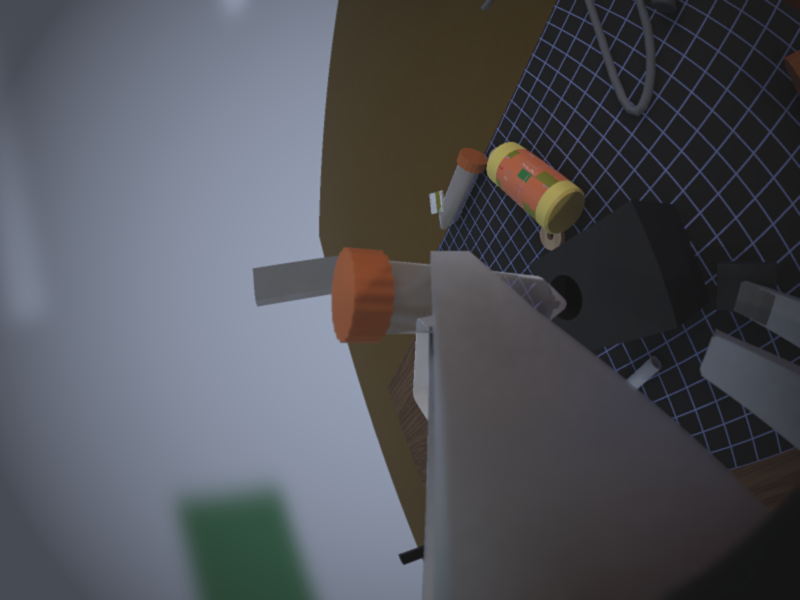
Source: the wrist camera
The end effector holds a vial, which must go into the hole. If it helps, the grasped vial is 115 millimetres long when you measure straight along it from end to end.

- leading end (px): (561, 303)
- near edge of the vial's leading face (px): (566, 302)
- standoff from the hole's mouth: 25.9 mm
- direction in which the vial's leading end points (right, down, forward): [0.91, 0.05, 0.42]
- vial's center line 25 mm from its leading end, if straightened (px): (528, 313)
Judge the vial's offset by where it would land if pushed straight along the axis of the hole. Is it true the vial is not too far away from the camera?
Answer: Yes
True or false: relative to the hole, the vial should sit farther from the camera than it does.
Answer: True
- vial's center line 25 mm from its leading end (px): (530, 302)
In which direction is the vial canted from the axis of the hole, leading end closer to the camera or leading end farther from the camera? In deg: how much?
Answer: 7 degrees farther
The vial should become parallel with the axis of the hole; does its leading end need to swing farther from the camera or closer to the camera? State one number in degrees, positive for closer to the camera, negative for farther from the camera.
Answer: 7
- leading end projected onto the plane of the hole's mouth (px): (589, 295)
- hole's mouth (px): (564, 297)
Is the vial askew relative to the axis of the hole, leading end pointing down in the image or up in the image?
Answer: down
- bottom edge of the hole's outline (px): (570, 320)
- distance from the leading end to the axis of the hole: 19.9 mm
